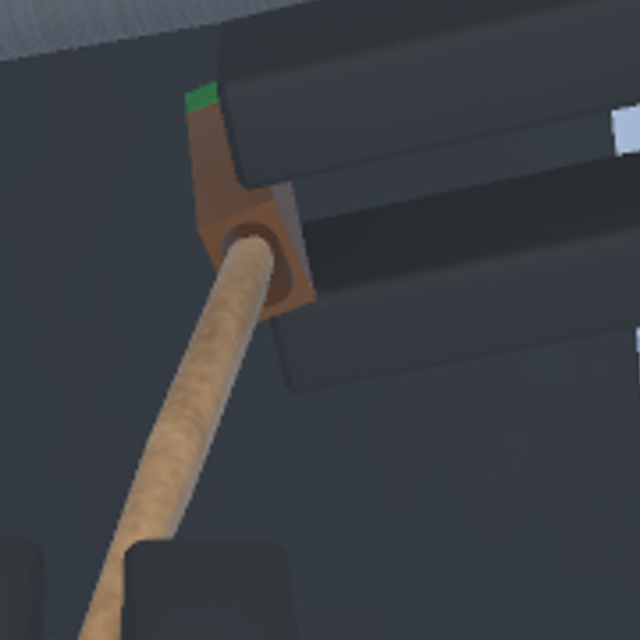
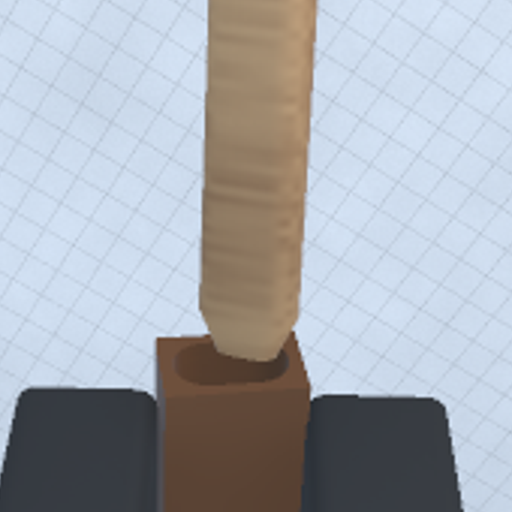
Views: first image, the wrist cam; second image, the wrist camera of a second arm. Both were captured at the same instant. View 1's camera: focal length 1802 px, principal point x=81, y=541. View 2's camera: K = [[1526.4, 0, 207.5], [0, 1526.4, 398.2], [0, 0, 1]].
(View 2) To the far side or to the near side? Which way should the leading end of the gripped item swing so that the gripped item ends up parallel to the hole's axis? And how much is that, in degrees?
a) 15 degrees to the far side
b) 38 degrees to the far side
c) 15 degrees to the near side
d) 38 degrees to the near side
a

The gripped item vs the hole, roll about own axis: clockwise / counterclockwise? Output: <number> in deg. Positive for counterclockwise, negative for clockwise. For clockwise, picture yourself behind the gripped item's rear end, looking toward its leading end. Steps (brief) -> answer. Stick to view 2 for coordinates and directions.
Across its leading end, its midline runs from x=218, y=346 to x=274, y=357
Matched to the hole, that would run from x=216, y=352 to x=276, y=351
So it's rolled about 32° clockwise
So: -32

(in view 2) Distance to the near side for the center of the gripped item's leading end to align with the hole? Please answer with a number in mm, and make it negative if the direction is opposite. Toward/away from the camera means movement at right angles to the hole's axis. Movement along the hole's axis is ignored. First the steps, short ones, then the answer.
View 2: leading end at x=246, y=352, hole at x=231, y=362
View 1: leading end at x=253, y=258, hole at x=257, y=265
Let g be the gap along the axis, d the offset away from view 2's camera, and s the offset to the right in view 2
s ≈ 1.4 mm
In view 2 it looks 1.0 mm out along the axis: 0.8 g + 0.6 d = 1.0
In view 1 it looks -0.3 mm across the axis (right is positive): -1.0 d - 0.05 s = -0.3
Solving: g = 1.1 mm, d = 0.2 mm
So: 0.2

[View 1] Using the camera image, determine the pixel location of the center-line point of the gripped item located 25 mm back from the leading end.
x=207, y=373

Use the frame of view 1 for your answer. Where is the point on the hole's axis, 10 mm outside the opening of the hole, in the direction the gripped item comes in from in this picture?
x=263, y=304

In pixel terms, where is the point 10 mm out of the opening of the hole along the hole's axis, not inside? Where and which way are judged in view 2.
x=234, y=274

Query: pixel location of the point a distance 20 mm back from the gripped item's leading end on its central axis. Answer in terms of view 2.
x=256, y=143

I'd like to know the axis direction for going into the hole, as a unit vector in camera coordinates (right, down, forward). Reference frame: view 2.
[-0.02, 0.78, 0.62]

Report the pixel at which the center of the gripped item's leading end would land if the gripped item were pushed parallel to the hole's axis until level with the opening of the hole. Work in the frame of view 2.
x=246, y=361

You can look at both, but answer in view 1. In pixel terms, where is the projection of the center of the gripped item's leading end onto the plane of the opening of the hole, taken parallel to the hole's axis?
x=252, y=254
